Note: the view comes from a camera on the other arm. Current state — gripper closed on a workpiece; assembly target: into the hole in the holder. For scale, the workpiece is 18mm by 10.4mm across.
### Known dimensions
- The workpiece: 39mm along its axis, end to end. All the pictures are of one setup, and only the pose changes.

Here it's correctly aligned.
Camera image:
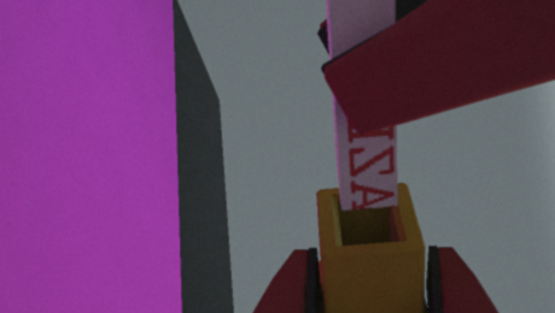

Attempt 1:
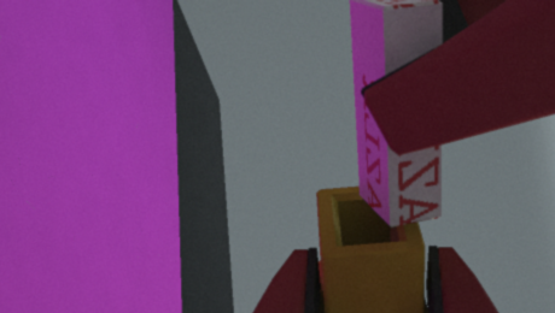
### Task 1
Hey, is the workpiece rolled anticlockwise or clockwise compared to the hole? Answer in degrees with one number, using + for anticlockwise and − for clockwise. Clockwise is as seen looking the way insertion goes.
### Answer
14
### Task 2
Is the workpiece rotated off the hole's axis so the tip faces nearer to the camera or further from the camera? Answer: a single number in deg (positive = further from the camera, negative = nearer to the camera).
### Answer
-7
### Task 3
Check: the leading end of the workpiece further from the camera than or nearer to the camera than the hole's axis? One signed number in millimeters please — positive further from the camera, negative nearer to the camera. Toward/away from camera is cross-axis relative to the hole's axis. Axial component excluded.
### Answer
1
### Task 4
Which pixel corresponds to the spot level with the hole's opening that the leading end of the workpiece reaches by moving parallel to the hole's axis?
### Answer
(398, 213)

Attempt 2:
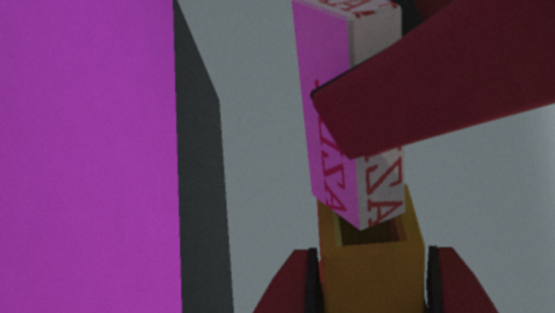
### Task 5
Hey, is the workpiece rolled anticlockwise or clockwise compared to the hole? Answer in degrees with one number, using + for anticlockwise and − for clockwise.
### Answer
29
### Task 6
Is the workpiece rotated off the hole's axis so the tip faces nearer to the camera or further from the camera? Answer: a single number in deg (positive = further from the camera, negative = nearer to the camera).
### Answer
0
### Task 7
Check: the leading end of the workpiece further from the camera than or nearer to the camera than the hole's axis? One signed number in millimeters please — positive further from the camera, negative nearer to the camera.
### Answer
0
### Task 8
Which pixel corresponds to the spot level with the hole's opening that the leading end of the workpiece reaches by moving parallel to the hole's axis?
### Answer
(357, 217)

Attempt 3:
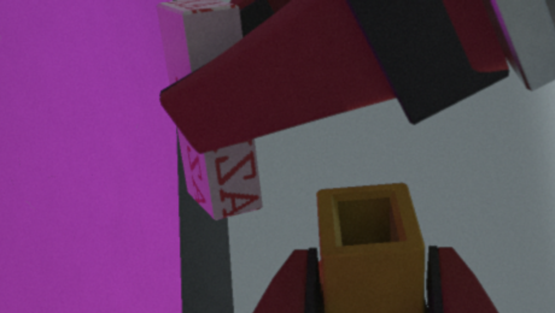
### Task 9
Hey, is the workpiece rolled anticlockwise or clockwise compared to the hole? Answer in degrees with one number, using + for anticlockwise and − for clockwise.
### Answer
24
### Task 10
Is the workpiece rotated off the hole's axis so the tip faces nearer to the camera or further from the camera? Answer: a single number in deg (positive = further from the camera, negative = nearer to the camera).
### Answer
-7
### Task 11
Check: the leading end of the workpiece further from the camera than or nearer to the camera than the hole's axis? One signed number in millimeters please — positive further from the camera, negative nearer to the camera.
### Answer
10
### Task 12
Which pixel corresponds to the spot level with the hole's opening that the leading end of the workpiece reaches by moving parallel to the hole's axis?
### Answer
(225, 207)
